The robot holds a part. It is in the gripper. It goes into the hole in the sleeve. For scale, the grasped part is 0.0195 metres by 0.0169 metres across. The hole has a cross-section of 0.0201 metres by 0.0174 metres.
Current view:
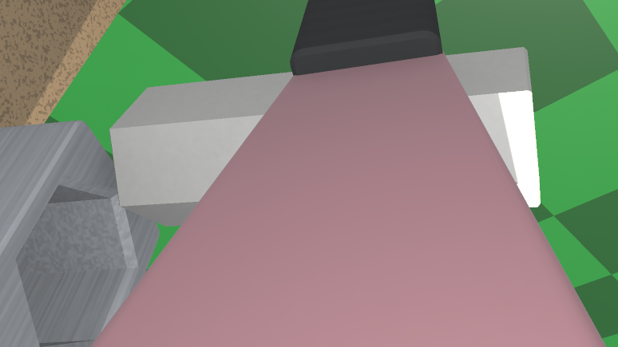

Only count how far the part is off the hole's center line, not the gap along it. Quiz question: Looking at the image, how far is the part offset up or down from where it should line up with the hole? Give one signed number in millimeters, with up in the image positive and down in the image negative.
+13 mm
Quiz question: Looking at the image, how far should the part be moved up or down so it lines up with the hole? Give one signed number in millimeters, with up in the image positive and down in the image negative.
-13 mm
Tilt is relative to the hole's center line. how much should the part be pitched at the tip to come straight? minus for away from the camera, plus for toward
+6°
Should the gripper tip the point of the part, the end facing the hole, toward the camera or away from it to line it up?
Toward the camera
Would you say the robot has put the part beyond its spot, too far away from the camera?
Yes
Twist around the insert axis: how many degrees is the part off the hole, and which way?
9°, clockwise
